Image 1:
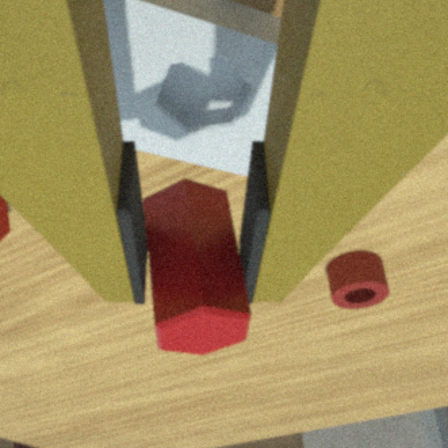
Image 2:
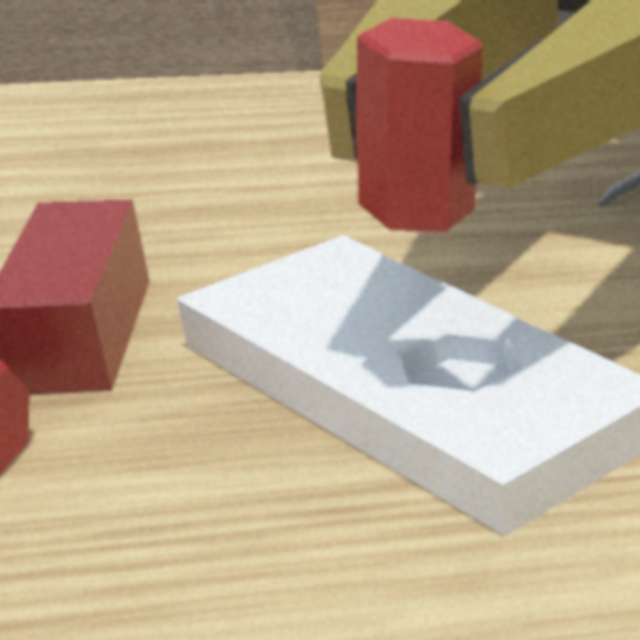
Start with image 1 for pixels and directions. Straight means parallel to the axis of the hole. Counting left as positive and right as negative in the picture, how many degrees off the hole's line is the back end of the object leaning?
-6°
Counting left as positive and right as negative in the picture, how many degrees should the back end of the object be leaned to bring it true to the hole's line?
6°
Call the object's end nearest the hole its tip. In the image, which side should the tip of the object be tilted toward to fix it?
Right
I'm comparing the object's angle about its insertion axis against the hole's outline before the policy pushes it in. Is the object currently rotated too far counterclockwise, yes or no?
Yes.
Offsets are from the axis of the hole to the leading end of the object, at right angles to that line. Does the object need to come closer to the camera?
Yes.
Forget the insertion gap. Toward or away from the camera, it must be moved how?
Toward the camera
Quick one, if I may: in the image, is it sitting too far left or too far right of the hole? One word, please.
left
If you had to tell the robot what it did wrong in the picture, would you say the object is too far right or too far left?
I'd say it's too far left.
